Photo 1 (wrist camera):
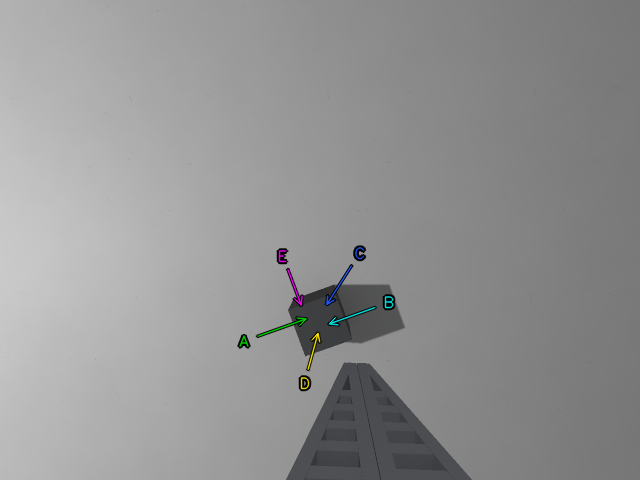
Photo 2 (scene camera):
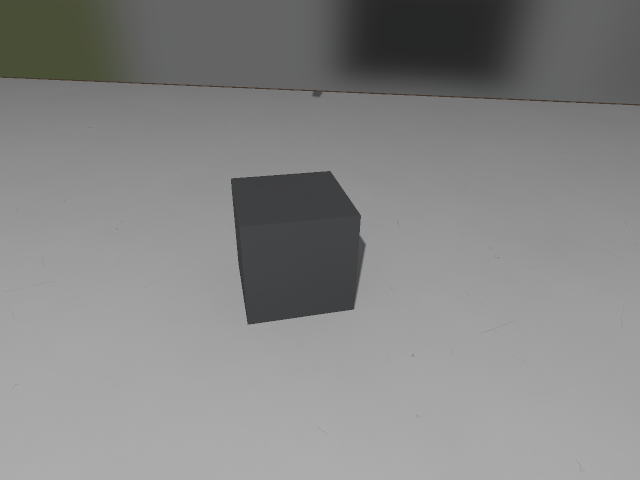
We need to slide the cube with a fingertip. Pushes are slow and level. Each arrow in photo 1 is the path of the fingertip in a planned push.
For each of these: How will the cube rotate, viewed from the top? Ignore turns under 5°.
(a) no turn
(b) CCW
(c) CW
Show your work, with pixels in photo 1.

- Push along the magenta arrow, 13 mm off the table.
Center of mass: [320, 318]
Path: [287, 269] to [301, 304]
Looking along the push, its line passes 14 mm right of the center of mass.
Pushing on the right turns it counterclockwise.
Answer: b
